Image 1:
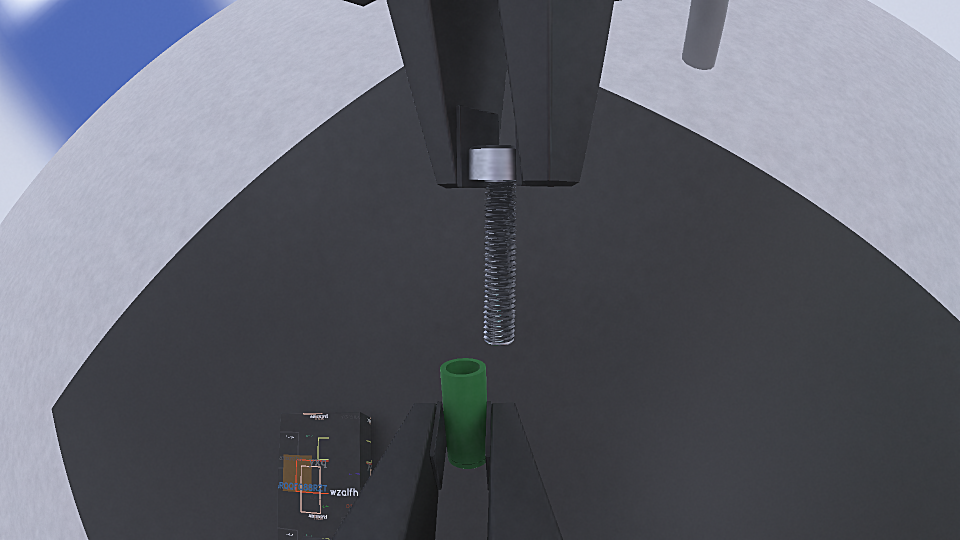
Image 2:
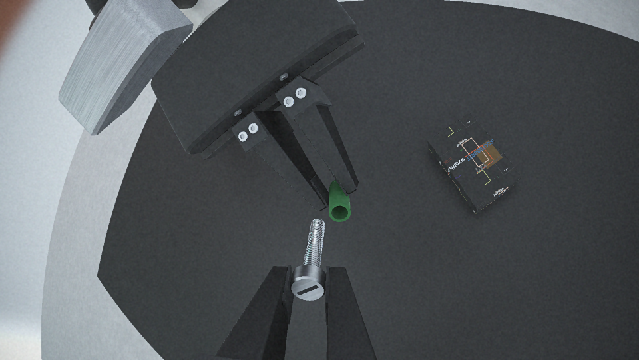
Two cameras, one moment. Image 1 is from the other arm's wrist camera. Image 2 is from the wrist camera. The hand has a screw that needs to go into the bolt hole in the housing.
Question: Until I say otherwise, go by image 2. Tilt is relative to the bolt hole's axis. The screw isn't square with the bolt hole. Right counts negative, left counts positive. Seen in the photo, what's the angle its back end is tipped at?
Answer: 2°
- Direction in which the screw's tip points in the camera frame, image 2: [0.07, -0.43, 0.90]
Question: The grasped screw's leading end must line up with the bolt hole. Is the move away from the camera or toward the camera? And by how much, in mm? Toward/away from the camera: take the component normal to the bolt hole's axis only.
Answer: 1.1 mm toward
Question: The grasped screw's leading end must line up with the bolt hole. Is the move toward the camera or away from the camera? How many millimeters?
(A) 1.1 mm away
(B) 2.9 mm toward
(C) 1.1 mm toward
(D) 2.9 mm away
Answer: C
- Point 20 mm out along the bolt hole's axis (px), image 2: (340, 233)
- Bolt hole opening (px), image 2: (339, 212)
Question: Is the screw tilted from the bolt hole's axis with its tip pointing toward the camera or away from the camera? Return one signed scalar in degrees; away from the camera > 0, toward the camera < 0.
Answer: 0
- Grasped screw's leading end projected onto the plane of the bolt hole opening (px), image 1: (500, 376)
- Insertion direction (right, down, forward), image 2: [0.03, -0.43, 0.90]
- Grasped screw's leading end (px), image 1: (499, 340)
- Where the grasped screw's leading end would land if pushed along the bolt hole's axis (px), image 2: (319, 213)
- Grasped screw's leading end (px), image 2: (318, 224)
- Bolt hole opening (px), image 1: (462, 367)
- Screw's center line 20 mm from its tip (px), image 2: (314, 247)
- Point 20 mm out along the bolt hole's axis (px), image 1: (459, 297)
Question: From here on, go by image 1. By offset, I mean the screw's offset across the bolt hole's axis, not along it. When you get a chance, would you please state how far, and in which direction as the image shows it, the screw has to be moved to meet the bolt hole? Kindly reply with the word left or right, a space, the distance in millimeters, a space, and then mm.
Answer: left 9.9 mm
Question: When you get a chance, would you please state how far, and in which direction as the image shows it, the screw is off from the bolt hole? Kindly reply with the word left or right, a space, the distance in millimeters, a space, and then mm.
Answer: right 9.9 mm
